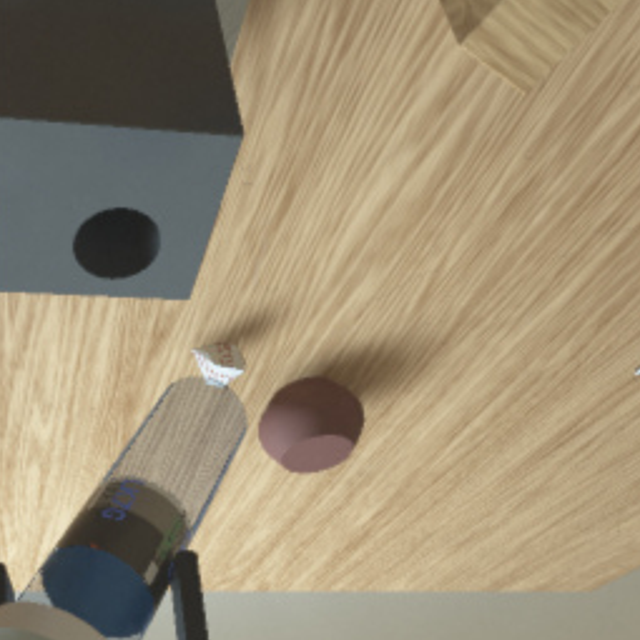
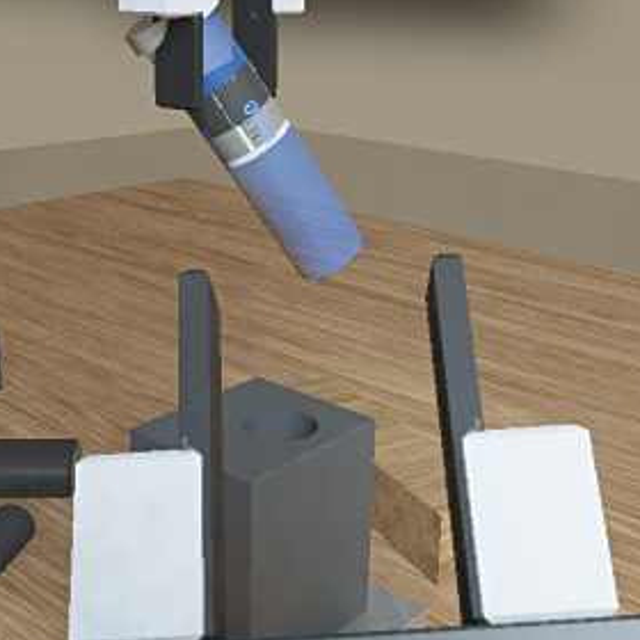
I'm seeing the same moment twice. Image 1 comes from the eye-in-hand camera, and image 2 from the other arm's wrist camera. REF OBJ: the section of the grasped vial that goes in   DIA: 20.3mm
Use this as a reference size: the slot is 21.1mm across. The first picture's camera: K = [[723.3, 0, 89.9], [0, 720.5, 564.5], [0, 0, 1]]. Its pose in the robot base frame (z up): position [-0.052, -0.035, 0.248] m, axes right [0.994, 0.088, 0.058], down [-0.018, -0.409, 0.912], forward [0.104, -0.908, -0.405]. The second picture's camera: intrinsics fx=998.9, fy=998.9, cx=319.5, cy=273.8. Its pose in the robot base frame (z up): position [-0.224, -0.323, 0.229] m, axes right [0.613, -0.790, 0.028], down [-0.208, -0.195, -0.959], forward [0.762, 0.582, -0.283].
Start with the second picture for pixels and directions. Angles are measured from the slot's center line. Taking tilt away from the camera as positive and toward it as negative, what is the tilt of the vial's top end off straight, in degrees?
-13°

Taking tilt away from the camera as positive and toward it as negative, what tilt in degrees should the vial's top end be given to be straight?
+13°

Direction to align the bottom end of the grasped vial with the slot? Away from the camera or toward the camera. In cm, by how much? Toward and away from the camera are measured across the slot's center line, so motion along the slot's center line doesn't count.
1.0 cm toward

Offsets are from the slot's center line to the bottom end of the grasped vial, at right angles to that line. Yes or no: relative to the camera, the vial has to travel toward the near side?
Yes

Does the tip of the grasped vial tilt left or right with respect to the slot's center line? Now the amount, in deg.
33° right

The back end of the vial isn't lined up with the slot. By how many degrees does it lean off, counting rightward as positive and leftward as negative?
-33°
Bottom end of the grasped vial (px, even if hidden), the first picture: [202, 416]
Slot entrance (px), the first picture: [117, 245]
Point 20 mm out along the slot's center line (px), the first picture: [123, 309]
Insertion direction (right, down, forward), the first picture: [-0.06, -0.91, 0.41]
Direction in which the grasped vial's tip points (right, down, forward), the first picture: [0.40, -0.63, 0.67]
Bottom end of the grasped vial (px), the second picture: [333, 258]
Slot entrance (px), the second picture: [281, 425]
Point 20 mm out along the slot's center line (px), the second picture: [282, 358]
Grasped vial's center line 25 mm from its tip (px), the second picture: [285, 187]
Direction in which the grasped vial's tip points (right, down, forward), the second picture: [0.52, 0.75, 0.42]
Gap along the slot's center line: 4.6 cm
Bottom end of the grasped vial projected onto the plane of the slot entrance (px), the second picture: [328, 411]
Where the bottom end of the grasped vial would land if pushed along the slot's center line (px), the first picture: [180, 261]

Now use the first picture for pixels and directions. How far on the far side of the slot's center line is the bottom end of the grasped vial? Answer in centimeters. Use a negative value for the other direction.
0.8

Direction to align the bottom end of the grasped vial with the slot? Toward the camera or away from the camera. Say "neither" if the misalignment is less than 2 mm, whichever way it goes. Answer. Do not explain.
Toward
